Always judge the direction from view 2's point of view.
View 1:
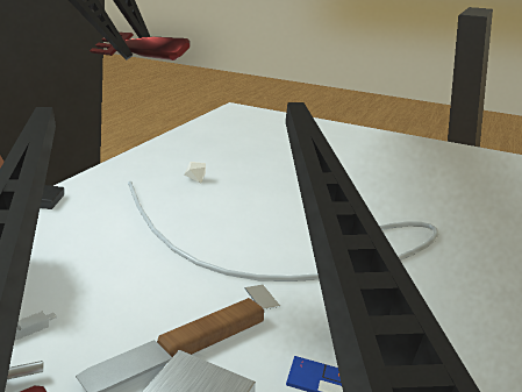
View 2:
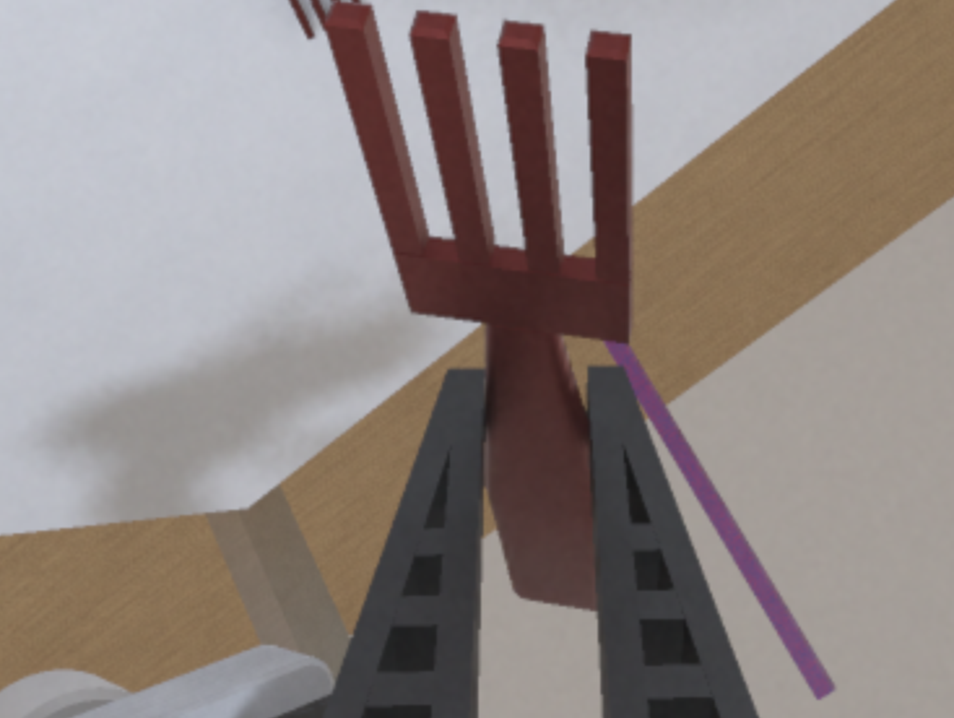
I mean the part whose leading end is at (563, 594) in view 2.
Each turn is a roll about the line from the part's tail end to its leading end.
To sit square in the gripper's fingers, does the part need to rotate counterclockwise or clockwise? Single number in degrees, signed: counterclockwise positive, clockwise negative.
+12

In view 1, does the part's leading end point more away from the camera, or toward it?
toward

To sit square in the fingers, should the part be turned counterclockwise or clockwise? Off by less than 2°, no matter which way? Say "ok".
counterclockwise

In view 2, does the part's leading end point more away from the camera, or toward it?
away
